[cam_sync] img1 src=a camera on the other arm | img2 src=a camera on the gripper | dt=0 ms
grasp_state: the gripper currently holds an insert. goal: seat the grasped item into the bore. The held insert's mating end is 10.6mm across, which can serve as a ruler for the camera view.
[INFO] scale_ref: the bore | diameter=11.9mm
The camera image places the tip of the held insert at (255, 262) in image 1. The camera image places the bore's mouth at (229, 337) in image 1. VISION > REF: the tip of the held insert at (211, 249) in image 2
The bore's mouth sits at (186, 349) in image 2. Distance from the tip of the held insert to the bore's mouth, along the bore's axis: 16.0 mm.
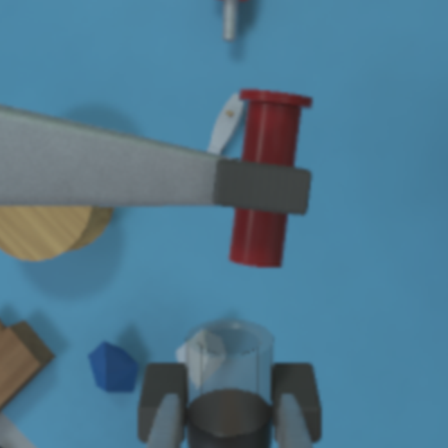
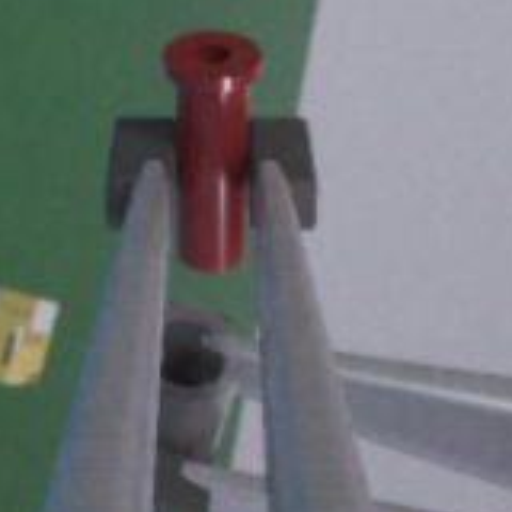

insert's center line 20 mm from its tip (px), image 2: (211, 134)
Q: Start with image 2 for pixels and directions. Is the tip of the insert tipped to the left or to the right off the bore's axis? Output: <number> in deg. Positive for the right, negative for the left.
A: 12
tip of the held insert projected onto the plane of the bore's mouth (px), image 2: (191, 322)
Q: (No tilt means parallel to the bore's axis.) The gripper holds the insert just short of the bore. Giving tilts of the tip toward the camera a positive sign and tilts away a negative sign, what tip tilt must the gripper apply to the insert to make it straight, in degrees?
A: -6°
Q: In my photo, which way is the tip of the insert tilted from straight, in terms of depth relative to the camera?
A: Toward the camera
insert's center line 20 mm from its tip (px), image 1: (268, 160)
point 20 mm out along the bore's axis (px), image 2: (211, 255)
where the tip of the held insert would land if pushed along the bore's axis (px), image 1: (254, 338)
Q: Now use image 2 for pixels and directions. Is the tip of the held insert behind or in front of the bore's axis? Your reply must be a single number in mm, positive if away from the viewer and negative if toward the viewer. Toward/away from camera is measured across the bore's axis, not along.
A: 5.0
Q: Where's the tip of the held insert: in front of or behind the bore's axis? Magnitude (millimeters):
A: 5.0 mm behind
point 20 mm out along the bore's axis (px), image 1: (229, 243)
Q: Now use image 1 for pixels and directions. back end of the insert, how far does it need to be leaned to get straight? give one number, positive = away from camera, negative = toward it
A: -12°
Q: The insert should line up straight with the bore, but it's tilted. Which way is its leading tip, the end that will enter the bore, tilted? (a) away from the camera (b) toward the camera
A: b
